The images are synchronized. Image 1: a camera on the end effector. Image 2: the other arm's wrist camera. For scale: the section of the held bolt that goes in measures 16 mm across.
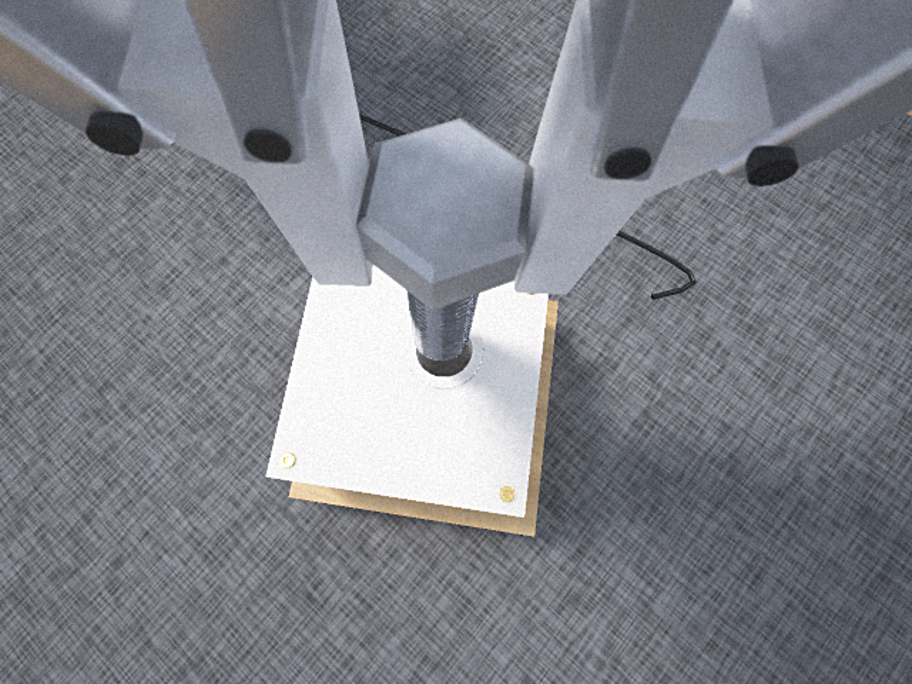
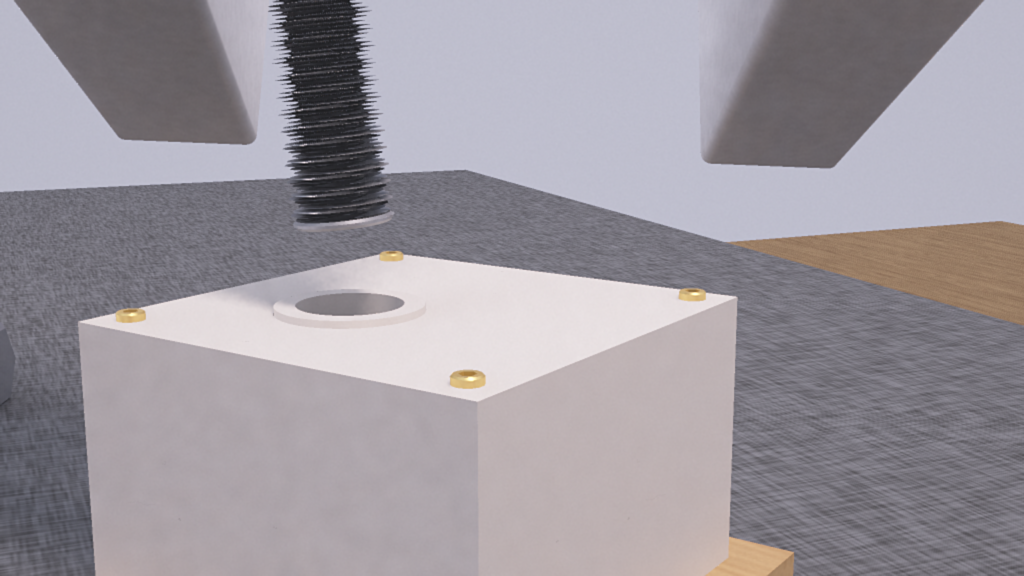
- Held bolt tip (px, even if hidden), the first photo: [441, 334]
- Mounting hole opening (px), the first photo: [444, 349]
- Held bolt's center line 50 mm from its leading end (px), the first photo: [445, 251]
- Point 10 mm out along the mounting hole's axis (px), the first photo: [441, 340]
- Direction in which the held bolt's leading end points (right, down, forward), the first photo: [-0.04, 0.29, 0.96]
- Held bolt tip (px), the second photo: [344, 223]
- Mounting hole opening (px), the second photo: [350, 303]
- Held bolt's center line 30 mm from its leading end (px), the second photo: [320, 26]
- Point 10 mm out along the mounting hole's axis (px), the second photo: [348, 241]
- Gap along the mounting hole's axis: 13 mm
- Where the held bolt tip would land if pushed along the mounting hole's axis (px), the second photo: [346, 305]
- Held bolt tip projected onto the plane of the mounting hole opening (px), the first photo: [444, 346]

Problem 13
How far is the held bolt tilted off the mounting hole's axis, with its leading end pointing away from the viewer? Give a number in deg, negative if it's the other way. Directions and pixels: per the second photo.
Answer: -1

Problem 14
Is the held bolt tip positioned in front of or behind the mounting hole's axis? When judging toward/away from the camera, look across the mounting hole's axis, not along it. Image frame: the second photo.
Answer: In front

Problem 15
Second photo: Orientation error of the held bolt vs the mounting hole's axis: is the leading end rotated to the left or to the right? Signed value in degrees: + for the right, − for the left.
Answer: 5

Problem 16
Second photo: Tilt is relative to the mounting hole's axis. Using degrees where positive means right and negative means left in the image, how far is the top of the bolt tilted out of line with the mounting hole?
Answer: -5°
